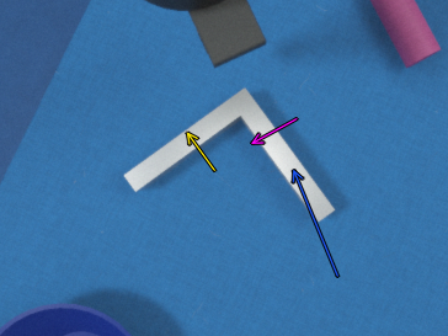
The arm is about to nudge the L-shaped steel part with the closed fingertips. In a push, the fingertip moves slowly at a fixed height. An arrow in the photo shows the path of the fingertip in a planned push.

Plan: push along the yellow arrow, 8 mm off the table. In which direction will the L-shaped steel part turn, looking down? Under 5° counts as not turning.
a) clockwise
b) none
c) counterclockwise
a
